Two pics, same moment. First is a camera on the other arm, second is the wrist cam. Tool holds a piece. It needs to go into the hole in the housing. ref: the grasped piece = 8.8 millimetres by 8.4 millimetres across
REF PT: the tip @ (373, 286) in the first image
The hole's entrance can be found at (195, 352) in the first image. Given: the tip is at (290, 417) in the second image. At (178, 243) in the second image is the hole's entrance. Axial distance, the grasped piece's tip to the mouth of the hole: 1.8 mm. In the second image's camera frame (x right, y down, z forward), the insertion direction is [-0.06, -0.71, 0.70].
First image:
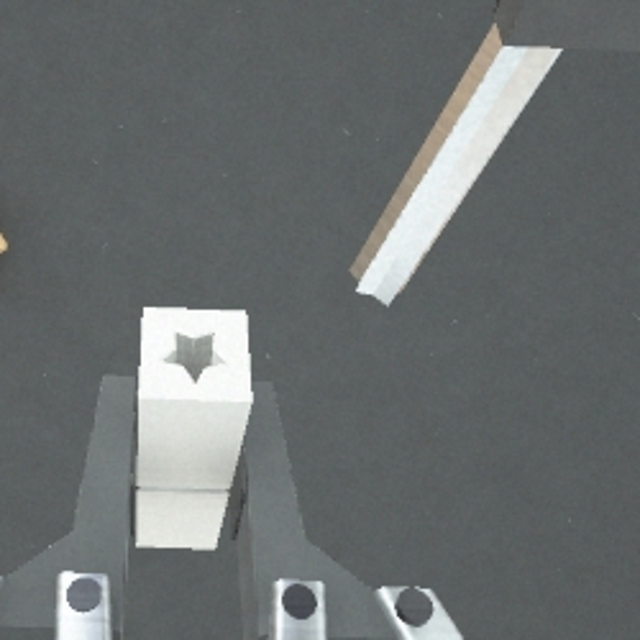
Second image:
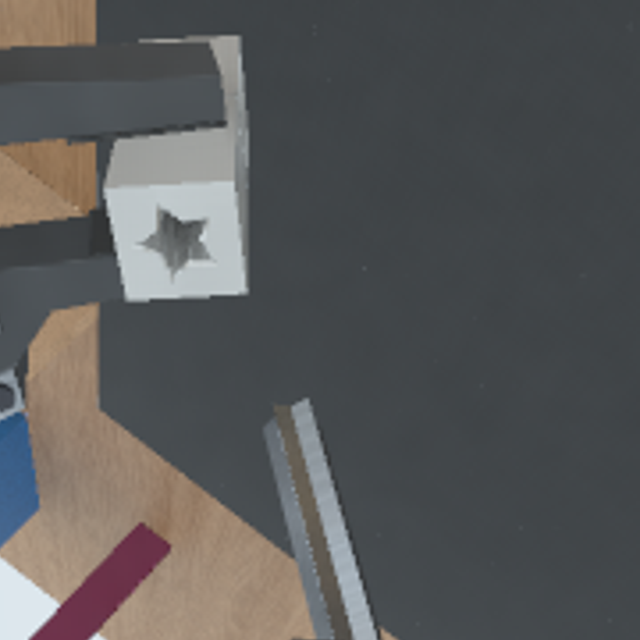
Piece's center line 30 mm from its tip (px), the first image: (481, 114)
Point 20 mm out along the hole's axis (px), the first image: (206, 258)
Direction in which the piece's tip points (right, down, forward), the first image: [-0.28, 0.72, 0.64]
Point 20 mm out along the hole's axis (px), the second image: (169, 324)
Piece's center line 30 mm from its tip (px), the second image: (335, 583)
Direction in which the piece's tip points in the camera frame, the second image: [-0.23, -0.84, 0.49]
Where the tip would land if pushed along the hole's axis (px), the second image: (290, 409)
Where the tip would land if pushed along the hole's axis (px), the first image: (370, 294)
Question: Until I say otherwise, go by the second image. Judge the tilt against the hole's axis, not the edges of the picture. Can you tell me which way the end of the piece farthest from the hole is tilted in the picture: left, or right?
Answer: Right
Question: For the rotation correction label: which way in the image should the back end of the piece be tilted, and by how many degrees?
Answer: Left, 11°
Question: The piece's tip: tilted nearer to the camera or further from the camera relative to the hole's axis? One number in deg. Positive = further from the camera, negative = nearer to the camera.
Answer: -13
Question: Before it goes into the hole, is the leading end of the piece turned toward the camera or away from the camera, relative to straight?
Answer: toward
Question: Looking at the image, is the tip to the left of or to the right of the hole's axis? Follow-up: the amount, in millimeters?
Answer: Right, 16 mm
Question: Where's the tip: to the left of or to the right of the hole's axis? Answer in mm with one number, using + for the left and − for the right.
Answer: -16
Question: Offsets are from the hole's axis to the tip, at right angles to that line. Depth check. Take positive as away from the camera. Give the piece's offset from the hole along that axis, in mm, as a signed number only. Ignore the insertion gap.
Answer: +27
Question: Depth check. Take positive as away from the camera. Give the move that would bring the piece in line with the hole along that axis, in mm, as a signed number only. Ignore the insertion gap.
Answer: -27
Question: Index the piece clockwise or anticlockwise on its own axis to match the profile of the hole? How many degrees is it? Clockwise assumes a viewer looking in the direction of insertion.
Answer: Clockwise, 17 degrees
